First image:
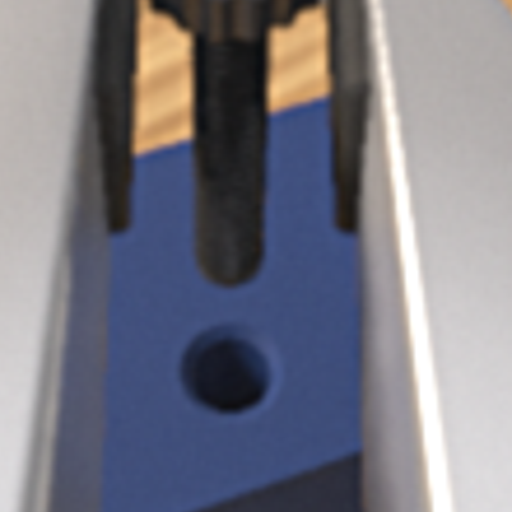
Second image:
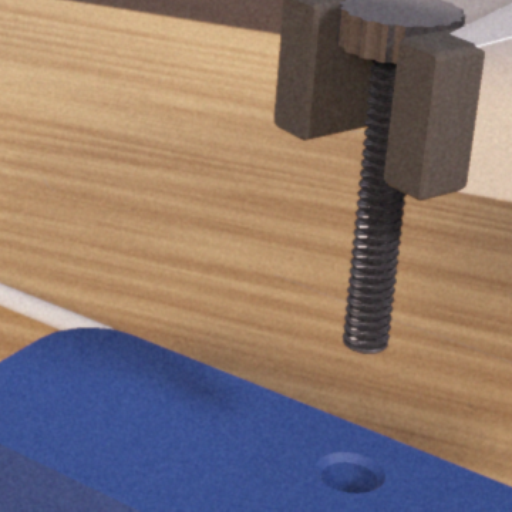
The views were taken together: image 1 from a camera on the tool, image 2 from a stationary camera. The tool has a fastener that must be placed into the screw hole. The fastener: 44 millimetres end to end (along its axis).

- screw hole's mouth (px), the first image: [231, 370]
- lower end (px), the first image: [229, 258]
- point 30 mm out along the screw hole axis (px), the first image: [231, 188]
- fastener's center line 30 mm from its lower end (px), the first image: [230, 40]
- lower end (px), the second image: [365, 343]
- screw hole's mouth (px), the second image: [350, 472]
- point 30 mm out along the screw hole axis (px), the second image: [372, 269]
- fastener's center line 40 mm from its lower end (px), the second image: [398, 42]
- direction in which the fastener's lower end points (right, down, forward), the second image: [-0.03, 0.92, 0.38]
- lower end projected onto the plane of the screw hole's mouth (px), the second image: [351, 472]
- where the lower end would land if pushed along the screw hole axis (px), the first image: [229, 371]
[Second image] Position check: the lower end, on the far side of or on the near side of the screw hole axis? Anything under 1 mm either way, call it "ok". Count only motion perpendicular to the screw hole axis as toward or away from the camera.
ok
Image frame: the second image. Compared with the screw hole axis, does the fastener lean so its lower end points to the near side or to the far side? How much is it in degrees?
near side, 0.4°
